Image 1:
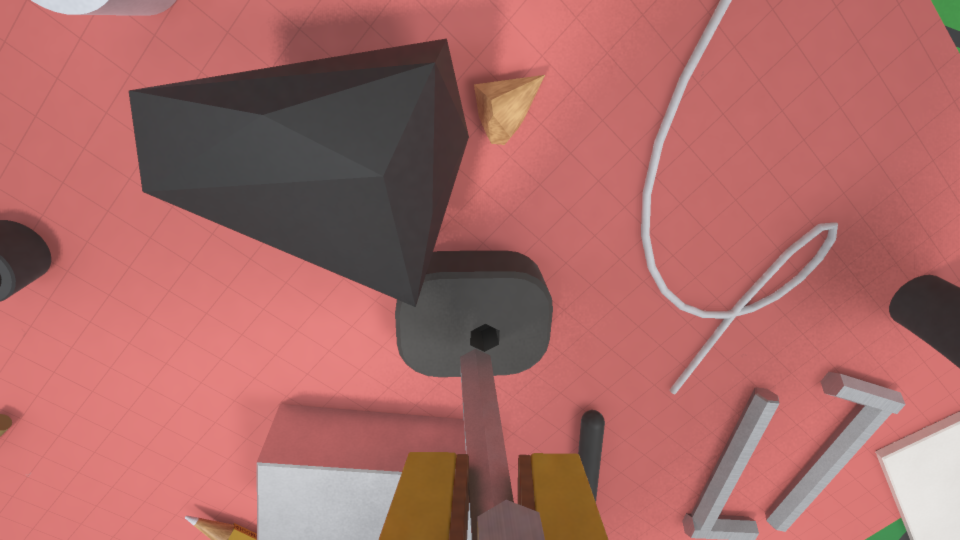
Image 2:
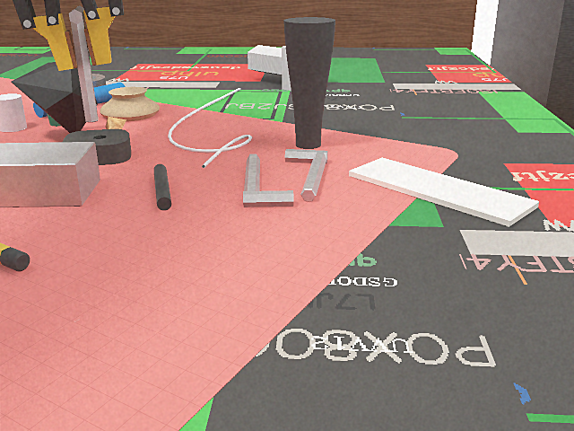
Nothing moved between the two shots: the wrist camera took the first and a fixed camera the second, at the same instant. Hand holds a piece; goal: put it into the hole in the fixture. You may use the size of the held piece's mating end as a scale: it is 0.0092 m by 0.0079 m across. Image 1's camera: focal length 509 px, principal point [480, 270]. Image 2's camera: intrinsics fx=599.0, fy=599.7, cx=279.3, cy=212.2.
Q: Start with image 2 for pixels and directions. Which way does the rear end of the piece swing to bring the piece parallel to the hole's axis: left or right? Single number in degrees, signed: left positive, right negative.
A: 0
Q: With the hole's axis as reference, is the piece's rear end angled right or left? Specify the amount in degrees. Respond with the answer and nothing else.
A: 0 deg
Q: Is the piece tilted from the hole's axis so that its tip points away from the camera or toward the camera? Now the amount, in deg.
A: toward, 1 deg
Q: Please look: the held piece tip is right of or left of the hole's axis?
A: left
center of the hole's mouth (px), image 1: [484, 338]
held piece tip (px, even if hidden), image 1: [475, 362]
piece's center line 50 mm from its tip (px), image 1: [494, 529]
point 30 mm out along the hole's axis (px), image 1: [496, 409]
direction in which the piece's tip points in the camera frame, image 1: [-0.08, -0.43, 0.90]
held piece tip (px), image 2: [92, 121]
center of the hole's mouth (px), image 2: [99, 137]
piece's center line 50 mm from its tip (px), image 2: [81, 46]
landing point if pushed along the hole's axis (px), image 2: [94, 137]
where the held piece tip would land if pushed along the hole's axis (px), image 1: [472, 337]
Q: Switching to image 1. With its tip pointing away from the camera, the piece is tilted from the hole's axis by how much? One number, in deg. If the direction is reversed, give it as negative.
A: +1
